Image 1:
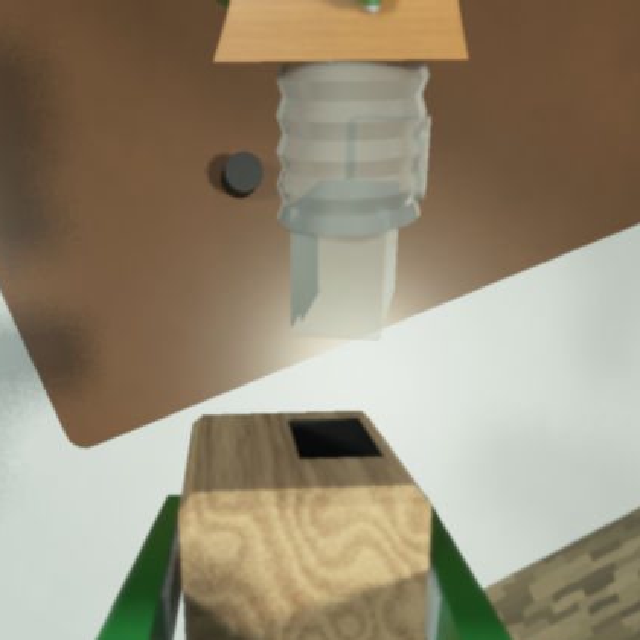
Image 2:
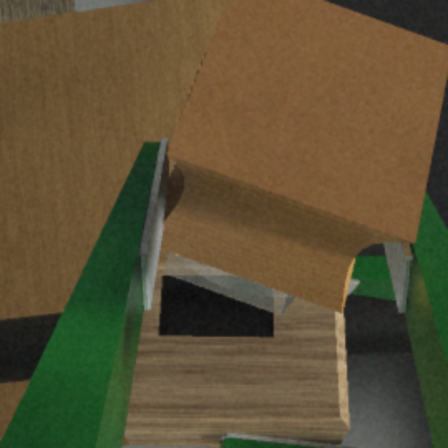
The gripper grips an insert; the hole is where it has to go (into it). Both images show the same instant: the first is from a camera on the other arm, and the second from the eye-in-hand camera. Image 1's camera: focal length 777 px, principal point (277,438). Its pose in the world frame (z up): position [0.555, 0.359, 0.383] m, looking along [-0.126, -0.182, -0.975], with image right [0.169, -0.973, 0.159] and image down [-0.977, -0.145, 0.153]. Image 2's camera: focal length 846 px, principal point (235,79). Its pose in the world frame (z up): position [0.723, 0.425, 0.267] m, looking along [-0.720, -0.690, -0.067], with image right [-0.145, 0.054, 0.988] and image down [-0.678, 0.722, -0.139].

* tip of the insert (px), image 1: (346,314)
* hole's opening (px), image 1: (331,436)
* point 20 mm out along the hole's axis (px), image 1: (332,331)
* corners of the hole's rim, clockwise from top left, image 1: (286,419), (358,417), (384,456), (298,459)
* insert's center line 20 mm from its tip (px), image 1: (349,197)
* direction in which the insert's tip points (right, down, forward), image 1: [0.01, 0.89, 0.45]
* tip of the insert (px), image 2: (230,264)
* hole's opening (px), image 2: (216,305)
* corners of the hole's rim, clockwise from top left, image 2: (162,275), (273,276), (273,337), (158,335)
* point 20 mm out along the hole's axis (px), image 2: (214,278)
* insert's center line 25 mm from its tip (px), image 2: (252,222)
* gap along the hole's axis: 23 mm
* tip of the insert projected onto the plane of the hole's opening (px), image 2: (232,297)
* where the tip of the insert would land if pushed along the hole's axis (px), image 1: (344,441)
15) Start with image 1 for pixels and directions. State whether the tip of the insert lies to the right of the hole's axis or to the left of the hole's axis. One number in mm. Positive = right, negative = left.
2
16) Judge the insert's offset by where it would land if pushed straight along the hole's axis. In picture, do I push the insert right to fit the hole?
No
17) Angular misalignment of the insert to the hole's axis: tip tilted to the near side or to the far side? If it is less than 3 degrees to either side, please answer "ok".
far side
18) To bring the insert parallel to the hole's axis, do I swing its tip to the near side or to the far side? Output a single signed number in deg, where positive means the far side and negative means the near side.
-11
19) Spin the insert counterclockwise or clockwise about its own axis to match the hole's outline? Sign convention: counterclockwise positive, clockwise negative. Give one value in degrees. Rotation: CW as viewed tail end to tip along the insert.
16
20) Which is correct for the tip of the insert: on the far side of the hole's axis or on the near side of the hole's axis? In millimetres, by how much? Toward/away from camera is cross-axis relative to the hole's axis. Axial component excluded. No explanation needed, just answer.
3 mm to the near side
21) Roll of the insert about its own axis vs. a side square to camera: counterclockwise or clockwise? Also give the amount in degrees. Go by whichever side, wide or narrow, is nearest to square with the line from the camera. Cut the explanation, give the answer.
7 degrees clockwise
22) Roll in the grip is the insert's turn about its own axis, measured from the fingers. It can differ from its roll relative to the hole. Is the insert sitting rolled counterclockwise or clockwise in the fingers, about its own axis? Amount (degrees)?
16 degrees clockwise
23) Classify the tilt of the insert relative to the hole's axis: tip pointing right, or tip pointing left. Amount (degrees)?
1 degree left
